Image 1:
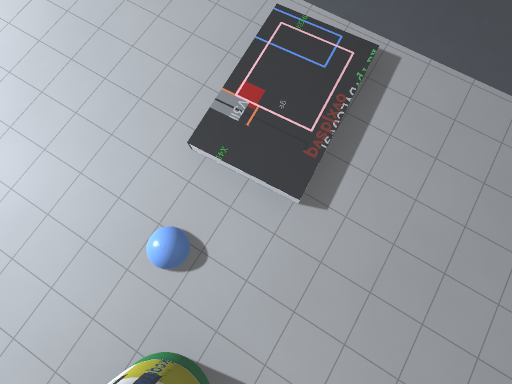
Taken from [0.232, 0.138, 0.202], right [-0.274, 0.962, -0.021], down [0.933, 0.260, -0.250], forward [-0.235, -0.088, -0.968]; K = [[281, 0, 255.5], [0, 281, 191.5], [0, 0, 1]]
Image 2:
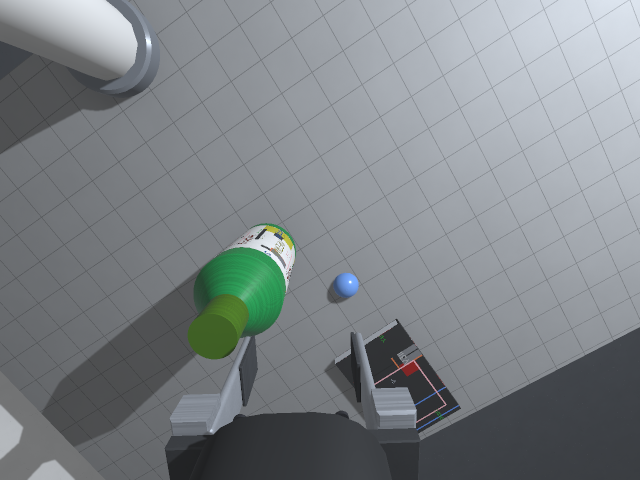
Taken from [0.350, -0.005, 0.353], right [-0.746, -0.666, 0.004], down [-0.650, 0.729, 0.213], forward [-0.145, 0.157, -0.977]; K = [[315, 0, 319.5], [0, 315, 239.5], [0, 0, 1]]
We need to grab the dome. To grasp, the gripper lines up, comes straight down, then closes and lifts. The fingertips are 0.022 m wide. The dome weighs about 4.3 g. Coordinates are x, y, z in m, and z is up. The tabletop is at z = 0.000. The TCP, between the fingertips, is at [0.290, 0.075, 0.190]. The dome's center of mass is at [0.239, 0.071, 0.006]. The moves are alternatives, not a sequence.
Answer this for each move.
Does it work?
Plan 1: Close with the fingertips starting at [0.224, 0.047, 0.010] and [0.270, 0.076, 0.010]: No.
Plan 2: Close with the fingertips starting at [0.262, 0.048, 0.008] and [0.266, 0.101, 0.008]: No.
